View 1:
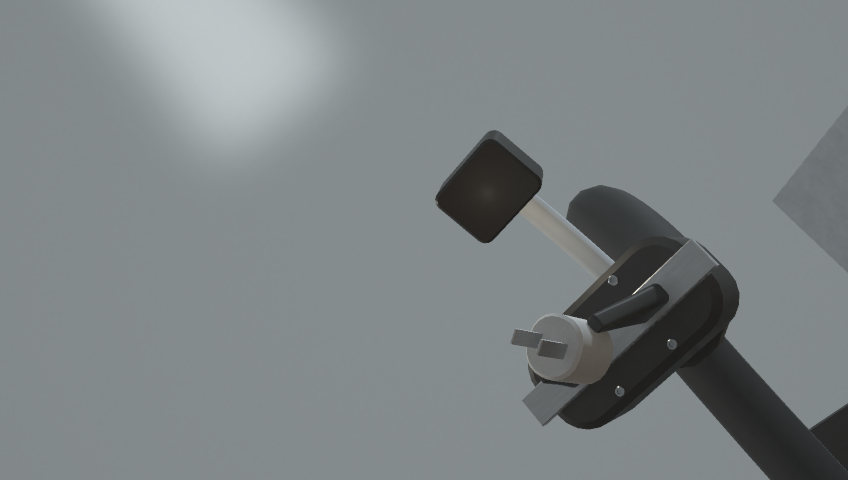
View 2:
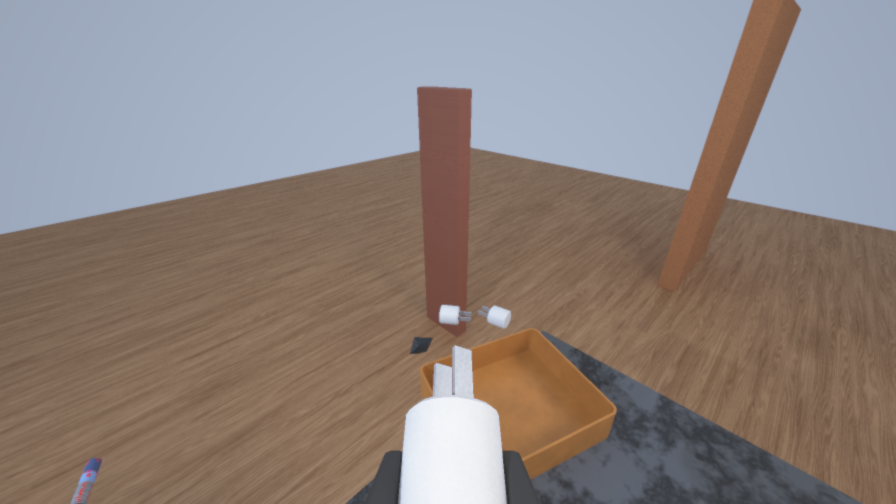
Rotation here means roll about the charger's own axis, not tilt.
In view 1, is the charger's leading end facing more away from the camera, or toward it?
toward
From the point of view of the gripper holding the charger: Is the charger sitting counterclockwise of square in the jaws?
no
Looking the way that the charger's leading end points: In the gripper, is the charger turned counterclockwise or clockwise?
clockwise
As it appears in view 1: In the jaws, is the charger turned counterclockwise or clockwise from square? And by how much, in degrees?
counterclockwise, 30°
